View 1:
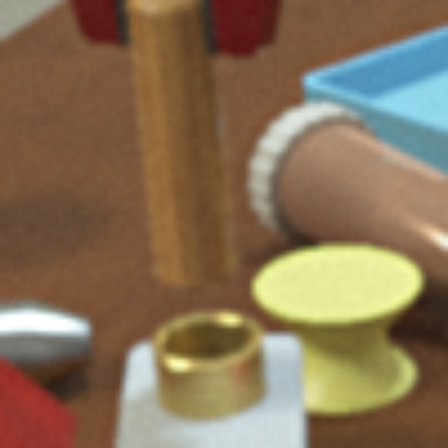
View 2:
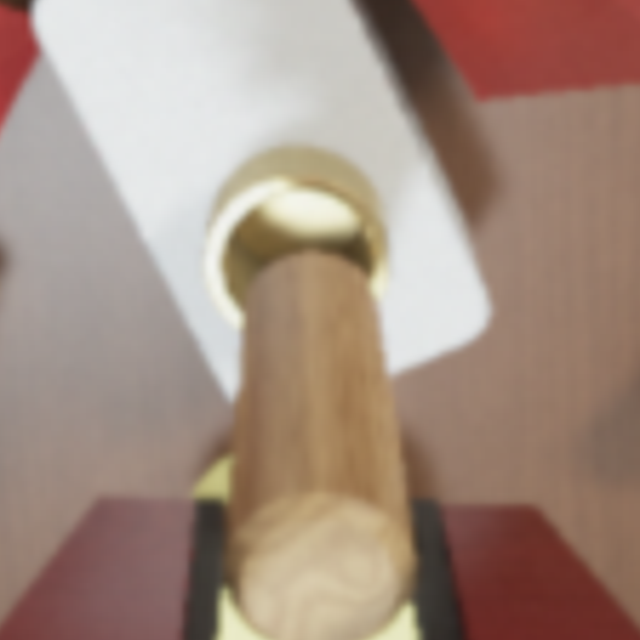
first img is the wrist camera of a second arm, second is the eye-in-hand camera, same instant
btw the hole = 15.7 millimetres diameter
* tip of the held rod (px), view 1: (196, 275)
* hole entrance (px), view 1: (207, 338)
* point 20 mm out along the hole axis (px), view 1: (197, 232)
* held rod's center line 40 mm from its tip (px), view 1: (175, 52)
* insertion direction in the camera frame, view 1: [0.05, 0.88, 0.47]
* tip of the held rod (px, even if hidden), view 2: (311, 313)
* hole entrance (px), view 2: (297, 265)
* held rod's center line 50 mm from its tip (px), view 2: (319, 583)
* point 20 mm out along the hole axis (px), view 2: (299, 344)
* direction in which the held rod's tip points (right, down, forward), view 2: [-0.01, -0.32, 0.95]
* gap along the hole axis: 11.6 mm
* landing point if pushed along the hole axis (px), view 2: (309, 269)
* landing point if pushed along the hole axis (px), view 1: (201, 336)
